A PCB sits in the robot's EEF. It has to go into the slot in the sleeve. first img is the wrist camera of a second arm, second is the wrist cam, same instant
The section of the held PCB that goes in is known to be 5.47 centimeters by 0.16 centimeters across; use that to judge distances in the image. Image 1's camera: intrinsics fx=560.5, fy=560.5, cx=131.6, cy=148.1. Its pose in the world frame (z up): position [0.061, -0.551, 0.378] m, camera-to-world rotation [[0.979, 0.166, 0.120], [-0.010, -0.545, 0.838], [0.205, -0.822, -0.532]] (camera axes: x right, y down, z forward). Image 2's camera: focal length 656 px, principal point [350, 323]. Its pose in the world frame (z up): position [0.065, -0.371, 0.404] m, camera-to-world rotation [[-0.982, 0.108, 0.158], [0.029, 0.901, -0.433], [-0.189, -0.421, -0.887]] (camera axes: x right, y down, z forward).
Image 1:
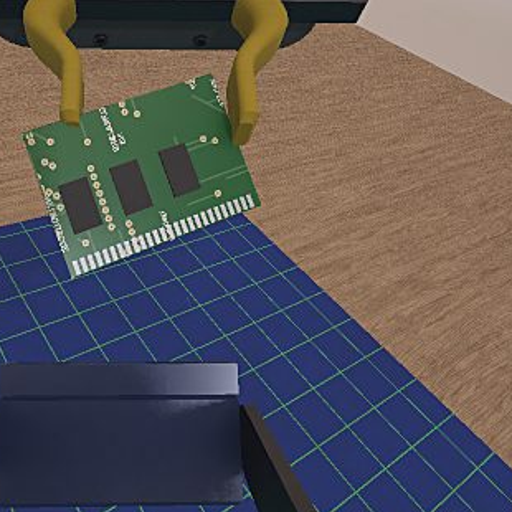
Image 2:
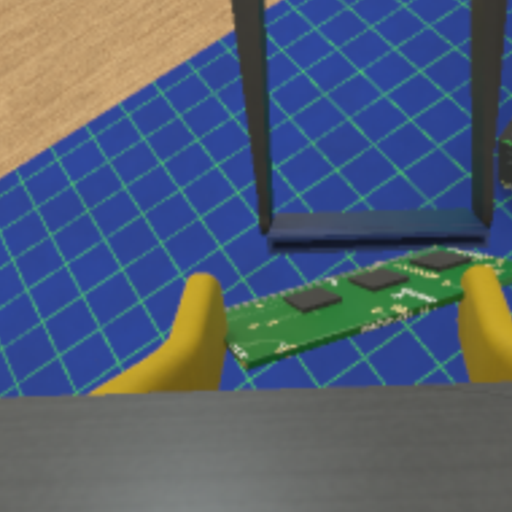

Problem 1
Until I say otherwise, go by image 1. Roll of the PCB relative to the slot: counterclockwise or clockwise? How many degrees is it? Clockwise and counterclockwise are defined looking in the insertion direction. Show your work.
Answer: Across its leading end, its midline runs from [74, 277] to [258, 206]
Matched to the slot, that would run from [74, 276] to [263, 205]
So it's rolled about 10° counterclockwise
Answer: 10° counterclockwise
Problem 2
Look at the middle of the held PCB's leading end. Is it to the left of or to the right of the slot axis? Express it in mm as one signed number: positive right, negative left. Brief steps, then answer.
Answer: Leading end at [170, 240], slot at [118, 362]
Gap along the axis ≈ 30.0 mm
Pushed straight in, it lands at [172, 362]
Its miss has a component of 53.7 px right
Scale that way ≈ 4.03 px/mm
Offset = 53.7 / 4.03 = 13.3 mm
Answer: 13.3
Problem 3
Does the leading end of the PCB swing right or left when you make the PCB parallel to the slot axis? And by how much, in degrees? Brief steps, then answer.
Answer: Leading end at [170, 240]
30 mm back along its center line: [131, 133]
If it were straight, that would be at [168, 129]
The difference has a component of 36.9 px left
At about 3.7 px/mm, that's 36.9 / 3.7 = 10.0 mm
Its back end leans asin(10.0 / 30) = 19° that way, so its leading end points right
Answer: 19° left
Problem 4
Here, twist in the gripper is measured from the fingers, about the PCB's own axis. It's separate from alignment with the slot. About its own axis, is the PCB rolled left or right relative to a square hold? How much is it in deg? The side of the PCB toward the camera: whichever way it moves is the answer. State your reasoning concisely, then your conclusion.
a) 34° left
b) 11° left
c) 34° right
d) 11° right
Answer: Across its leading end, its midline runs from [74, 277] to [258, 206]
Square in the fingers, that would run from [74, 275] to [264, 205]
So it's rolled about 11° right
Answer: d
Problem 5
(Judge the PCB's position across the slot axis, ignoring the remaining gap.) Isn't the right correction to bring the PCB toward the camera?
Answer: Yes
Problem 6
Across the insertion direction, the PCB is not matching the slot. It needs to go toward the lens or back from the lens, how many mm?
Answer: Toward the lens, 1.4 mm.
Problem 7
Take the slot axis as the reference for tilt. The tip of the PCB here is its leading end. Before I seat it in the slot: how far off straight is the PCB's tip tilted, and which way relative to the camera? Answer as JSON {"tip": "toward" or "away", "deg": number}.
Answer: {"tip": "away", "deg": 9}
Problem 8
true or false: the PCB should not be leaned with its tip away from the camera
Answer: true
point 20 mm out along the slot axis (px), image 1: [119, 279]
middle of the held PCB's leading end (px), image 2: [326, 281]
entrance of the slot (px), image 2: [378, 242]
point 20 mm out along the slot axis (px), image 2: [384, 263]
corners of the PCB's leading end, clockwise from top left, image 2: [206, 313], [432, 246], [434, 253], [208, 320]
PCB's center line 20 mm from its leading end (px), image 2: [361, 296]
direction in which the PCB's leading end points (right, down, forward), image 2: [-0.36, -0.20, 0.91]
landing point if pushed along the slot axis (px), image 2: [327, 247]
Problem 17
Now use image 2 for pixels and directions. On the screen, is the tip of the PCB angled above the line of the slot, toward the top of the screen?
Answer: No
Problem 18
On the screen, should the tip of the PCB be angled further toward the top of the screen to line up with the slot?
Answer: Yes
